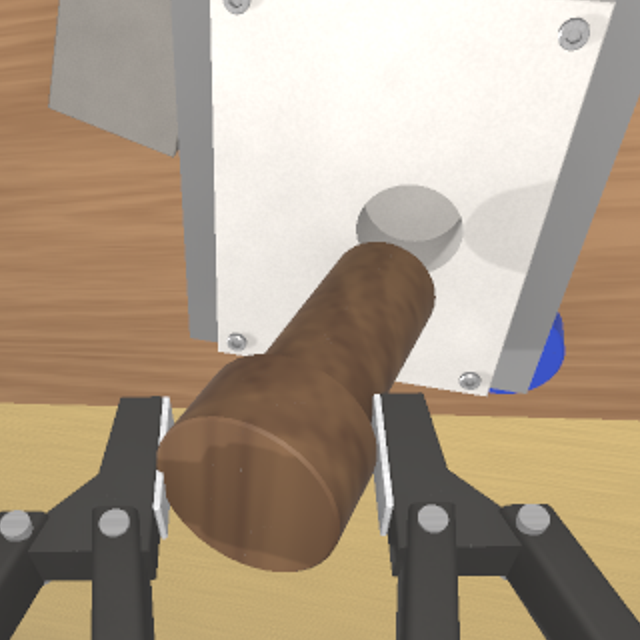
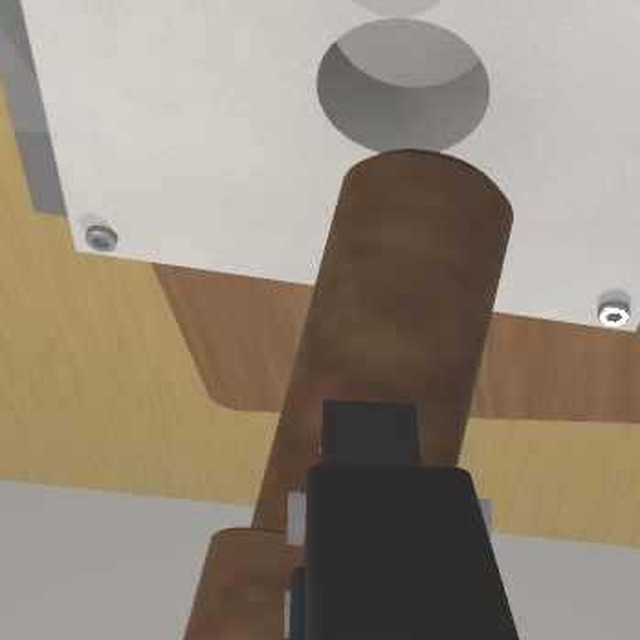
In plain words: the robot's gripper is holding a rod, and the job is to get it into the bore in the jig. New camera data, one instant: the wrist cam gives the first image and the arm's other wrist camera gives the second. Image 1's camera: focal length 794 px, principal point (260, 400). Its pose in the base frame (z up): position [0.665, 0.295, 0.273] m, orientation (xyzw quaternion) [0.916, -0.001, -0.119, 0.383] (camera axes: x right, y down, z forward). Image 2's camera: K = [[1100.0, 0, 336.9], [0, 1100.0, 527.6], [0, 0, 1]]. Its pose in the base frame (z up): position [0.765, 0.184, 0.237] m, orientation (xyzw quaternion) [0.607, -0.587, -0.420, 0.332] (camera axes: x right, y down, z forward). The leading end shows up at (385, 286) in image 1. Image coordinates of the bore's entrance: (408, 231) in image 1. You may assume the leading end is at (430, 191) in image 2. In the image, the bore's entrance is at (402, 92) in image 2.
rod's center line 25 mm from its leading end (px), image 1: (345, 347)
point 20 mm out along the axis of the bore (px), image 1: (400, 285)
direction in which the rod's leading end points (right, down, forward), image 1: [0.42, -0.57, 0.70]
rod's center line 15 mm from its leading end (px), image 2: (405, 293)
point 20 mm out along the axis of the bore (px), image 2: (387, 205)
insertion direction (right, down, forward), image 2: [0.12, -0.90, 0.43]
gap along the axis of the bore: 14 mm
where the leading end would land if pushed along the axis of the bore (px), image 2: (438, 114)
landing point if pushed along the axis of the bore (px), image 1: (391, 250)
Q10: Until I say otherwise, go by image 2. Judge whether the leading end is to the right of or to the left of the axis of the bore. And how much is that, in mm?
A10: 5 mm right
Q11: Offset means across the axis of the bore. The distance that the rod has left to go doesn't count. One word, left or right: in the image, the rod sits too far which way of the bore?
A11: right
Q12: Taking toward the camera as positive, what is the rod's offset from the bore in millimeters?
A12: -3 mm
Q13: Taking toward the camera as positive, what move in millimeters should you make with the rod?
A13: 3 mm
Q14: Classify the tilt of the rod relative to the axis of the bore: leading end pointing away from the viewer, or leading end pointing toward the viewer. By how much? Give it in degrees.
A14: 13° toward
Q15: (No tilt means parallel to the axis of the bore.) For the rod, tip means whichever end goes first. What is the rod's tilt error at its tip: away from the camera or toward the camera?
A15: The tip is off by 13° toward the camera.
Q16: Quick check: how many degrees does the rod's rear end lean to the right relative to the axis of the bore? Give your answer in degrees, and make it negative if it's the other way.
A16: -7
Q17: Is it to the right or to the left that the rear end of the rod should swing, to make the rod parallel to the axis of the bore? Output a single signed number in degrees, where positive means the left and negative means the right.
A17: -7
